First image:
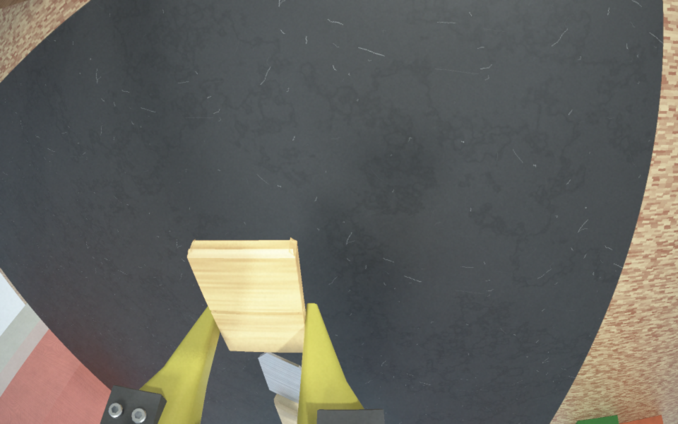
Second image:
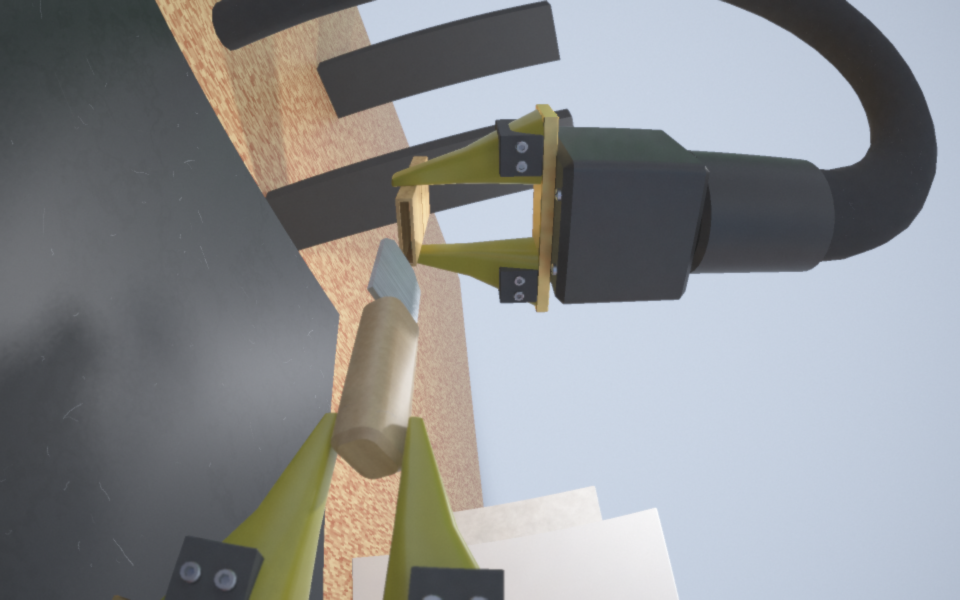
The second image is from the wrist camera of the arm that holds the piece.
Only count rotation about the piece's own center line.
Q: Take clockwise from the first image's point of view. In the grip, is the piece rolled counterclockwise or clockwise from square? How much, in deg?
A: Clockwise, 26°
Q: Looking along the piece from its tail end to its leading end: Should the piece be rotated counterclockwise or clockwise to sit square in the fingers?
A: Clockwise
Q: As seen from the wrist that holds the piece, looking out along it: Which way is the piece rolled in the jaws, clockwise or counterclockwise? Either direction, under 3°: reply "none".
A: Counterclockwise
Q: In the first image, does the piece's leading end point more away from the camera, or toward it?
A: Toward
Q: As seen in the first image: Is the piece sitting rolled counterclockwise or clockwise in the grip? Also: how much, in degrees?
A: Clockwise, 26°
